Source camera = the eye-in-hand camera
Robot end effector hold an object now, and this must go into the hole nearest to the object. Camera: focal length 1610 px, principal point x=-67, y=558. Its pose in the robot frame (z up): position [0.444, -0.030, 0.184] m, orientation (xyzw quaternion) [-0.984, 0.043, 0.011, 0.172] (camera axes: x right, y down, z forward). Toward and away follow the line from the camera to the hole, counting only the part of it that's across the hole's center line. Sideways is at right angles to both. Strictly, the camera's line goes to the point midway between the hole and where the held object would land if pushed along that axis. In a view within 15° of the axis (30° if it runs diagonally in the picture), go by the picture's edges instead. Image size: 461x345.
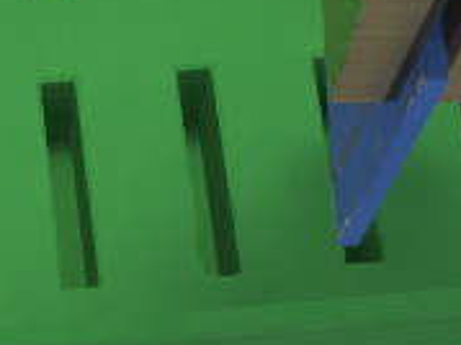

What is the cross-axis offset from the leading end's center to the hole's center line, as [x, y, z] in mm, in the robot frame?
[2.2, 1.5, 0.1]

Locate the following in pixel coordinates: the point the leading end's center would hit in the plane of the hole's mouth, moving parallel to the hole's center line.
x=329, y=170

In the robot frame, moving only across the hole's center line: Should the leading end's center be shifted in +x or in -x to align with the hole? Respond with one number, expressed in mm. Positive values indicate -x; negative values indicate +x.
-2.2

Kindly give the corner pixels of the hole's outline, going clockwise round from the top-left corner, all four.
x=312, y=56, x=348, y=53, x=383, y=259, x=347, y=262

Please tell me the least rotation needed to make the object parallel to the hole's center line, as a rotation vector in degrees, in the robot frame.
[0, -2, 0]

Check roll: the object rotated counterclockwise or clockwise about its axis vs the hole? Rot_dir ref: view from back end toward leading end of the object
clockwise

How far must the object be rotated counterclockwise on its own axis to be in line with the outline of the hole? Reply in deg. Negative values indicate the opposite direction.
5

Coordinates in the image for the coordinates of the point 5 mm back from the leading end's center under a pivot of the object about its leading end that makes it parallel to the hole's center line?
x=350, y=122

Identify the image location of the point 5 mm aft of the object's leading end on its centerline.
x=351, y=121

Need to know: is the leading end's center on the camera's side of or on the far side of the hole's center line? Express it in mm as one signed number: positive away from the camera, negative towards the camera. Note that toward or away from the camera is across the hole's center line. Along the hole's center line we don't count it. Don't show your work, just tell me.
-2.4

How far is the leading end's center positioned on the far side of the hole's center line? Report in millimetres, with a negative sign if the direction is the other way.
-2.4

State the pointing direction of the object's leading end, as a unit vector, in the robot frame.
[-0.03, 0.08, -1.00]

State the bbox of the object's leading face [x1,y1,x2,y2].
[323, 49, 357, 246]

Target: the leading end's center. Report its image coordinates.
x=340, y=146

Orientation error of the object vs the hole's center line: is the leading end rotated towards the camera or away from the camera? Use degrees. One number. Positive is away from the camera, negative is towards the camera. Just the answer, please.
-1

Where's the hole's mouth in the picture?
x=347, y=156

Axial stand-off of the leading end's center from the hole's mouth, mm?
5.3 mm
